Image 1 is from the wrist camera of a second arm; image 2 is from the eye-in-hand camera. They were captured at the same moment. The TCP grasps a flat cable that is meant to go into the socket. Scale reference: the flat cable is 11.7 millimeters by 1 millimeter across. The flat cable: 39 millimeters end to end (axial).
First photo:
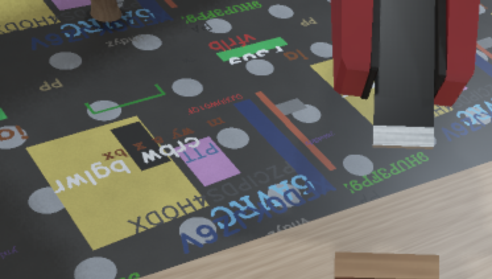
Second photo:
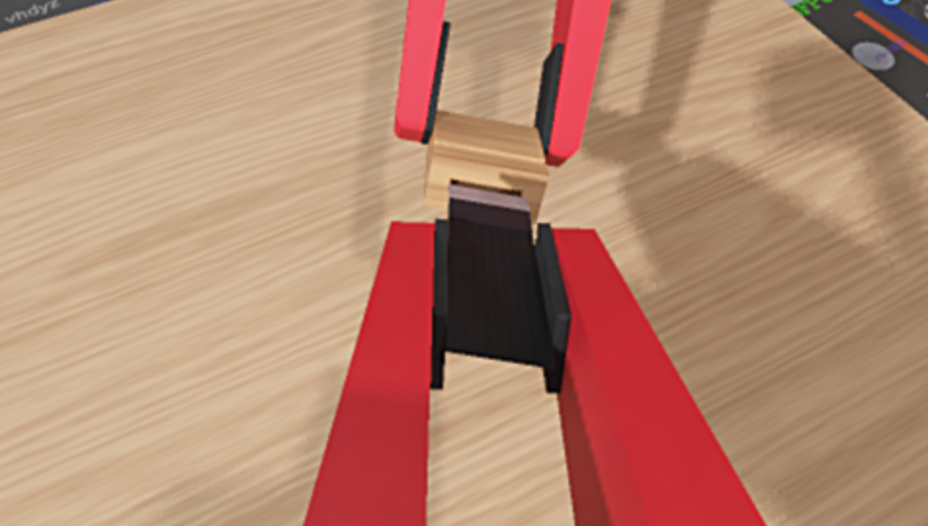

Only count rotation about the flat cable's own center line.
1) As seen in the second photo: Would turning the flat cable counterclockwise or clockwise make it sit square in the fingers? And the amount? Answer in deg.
8° counterclockwise
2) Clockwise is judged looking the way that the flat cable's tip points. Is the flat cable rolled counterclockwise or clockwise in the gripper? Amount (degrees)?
8° clockwise
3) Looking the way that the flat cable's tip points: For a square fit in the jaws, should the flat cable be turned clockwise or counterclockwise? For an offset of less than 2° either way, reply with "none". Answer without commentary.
Counterclockwise
